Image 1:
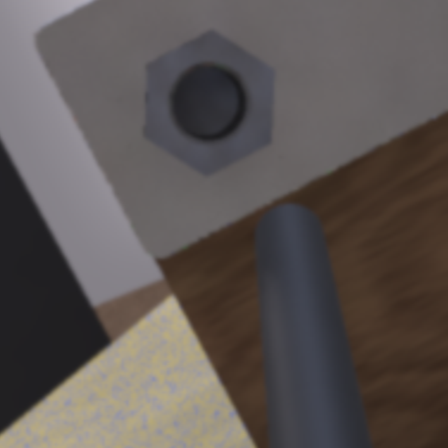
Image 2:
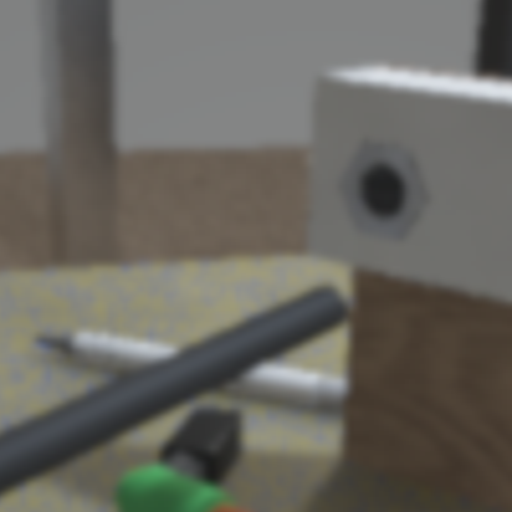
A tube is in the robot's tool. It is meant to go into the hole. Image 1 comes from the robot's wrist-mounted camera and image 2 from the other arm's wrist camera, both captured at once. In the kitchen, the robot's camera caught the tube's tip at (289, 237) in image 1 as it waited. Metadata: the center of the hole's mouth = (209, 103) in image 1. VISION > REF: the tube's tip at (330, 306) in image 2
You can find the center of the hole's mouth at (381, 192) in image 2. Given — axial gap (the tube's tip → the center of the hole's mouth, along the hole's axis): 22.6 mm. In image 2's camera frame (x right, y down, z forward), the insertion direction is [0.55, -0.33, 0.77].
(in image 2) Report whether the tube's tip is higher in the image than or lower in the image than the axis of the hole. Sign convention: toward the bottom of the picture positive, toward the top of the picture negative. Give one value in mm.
23
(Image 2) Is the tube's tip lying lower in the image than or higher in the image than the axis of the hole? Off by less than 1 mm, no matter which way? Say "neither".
lower
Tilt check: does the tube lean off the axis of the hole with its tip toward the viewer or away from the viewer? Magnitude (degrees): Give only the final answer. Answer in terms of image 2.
toward, 11°
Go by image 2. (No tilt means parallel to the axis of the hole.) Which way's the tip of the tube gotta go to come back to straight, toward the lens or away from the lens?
Away
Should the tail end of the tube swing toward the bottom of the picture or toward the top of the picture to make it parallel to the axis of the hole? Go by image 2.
up
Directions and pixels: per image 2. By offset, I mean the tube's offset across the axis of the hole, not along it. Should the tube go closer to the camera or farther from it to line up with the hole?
Closer
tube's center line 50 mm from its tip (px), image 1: (304, 342)
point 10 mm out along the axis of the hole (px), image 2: (360, 197)
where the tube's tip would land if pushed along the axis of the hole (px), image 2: (376, 287)
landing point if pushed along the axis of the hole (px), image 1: (276, 223)
